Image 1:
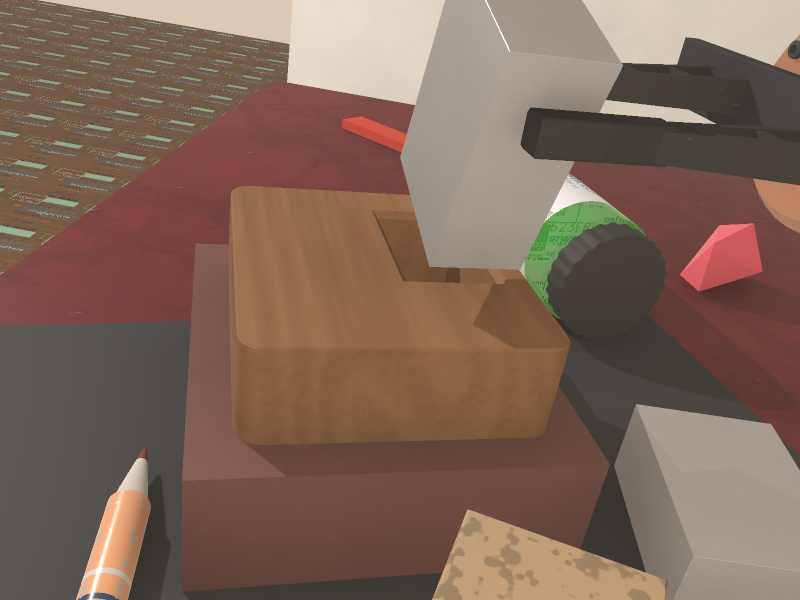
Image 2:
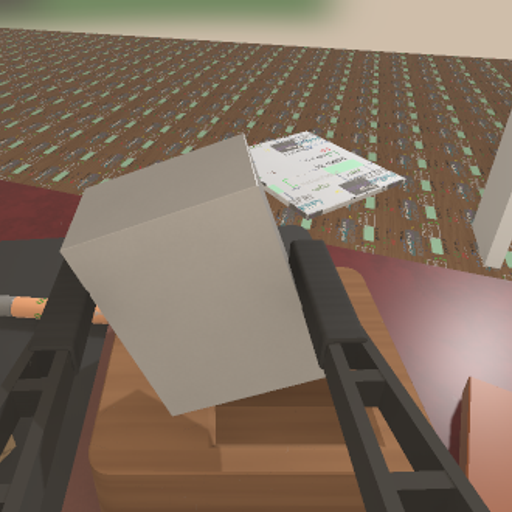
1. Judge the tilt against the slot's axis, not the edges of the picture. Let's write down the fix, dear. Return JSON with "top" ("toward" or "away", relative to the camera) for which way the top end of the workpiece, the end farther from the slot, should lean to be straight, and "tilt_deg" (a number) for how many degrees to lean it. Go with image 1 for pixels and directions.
{"top": "away", "tilt_deg": 18}

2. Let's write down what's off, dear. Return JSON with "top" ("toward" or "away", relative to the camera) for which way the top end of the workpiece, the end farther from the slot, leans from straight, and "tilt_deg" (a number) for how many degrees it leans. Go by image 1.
{"top": "toward", "tilt_deg": 18}

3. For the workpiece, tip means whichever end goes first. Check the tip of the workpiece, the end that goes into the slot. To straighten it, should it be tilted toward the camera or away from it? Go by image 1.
Toward the camera

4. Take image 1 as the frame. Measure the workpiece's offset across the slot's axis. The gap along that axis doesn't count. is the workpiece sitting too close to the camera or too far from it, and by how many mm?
too close to the camera, 14 mm

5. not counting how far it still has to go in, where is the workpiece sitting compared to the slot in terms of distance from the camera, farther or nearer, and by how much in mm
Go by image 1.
nearer, 14 mm

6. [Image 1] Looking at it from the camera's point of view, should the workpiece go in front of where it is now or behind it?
behind

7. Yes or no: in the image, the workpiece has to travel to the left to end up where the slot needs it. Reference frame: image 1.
Yes

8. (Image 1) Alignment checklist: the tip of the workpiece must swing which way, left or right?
right

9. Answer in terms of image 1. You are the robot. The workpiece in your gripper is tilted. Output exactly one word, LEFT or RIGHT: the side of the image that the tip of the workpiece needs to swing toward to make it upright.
RIGHT

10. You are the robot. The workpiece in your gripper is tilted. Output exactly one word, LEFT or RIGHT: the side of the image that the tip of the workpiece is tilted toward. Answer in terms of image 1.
LEFT

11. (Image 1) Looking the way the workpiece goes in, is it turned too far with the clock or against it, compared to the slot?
Against it
